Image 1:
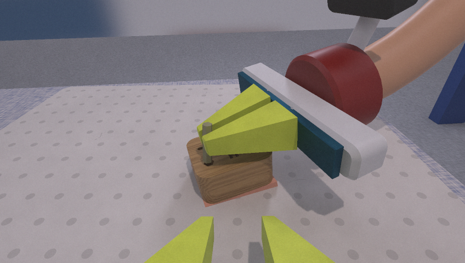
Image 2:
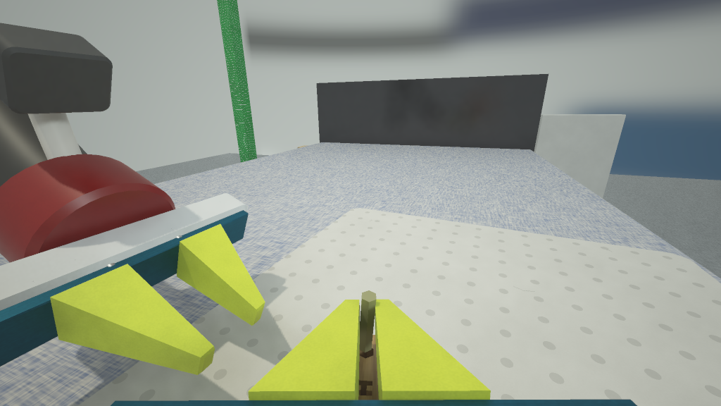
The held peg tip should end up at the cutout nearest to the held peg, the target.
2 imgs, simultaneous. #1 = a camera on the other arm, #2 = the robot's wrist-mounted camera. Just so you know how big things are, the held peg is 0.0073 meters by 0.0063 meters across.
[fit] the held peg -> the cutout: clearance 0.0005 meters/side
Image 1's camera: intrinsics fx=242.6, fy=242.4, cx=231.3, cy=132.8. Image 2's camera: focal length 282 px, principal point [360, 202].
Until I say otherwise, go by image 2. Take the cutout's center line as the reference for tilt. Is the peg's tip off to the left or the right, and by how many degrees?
The left, 3.3°
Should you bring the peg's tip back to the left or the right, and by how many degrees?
The right, 3.3°
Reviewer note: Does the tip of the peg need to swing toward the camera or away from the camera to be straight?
The tip needs to swing 10.6° toward the camera.
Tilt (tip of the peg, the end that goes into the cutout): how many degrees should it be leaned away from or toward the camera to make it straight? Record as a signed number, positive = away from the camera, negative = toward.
-10.6°
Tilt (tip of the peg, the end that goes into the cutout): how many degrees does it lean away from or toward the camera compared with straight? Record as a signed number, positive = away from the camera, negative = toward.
10.6°
